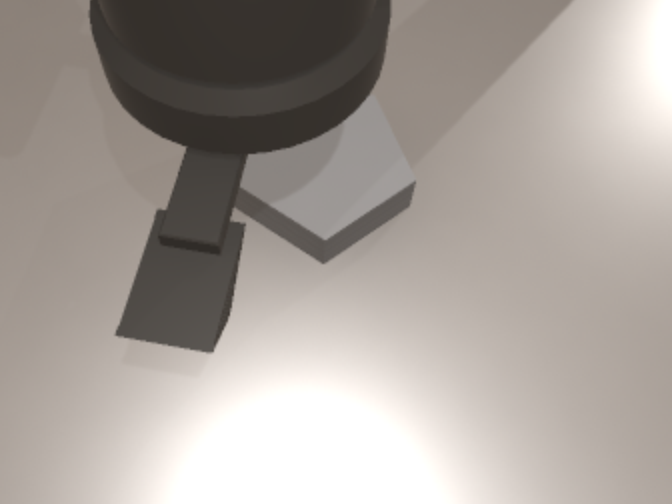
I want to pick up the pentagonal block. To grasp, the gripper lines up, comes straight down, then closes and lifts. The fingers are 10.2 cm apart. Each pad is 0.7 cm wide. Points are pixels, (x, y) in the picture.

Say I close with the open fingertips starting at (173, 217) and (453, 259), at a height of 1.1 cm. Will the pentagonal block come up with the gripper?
No.
